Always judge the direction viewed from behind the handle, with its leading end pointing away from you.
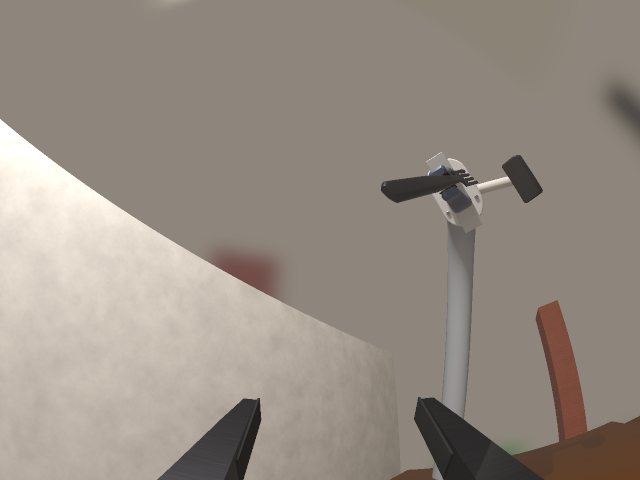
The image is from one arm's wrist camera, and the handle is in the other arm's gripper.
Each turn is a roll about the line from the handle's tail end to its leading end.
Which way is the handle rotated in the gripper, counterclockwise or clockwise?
Clockwise
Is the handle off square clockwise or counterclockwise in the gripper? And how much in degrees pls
Clockwise, 19 degrees
